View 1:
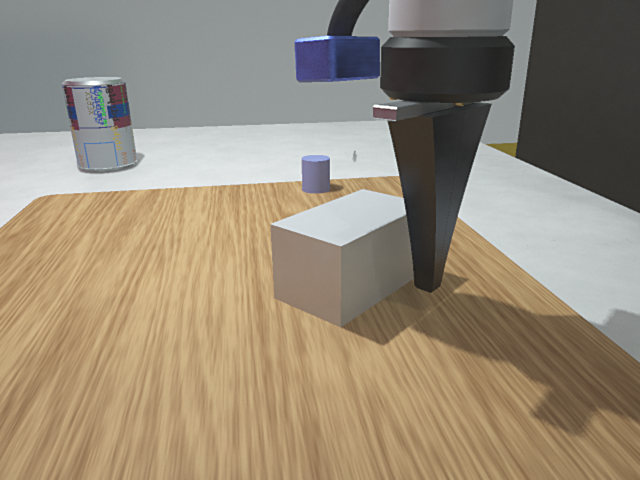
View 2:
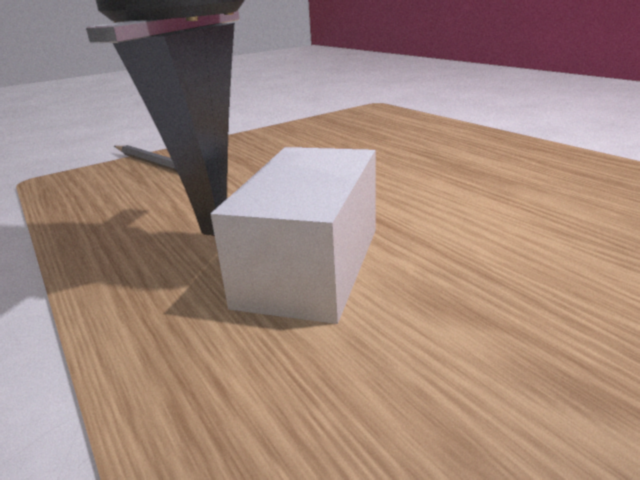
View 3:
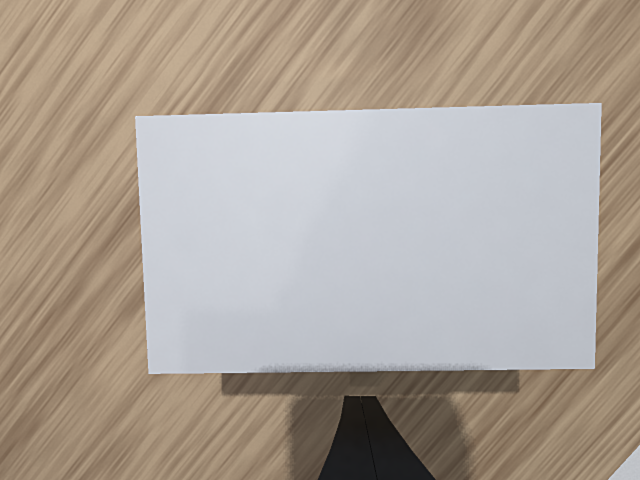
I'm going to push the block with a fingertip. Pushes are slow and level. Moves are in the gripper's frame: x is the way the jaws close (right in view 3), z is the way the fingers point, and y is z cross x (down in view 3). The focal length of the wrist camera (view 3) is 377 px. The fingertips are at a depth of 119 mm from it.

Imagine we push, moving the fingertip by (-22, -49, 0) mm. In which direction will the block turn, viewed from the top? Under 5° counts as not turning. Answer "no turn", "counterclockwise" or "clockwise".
clockwise
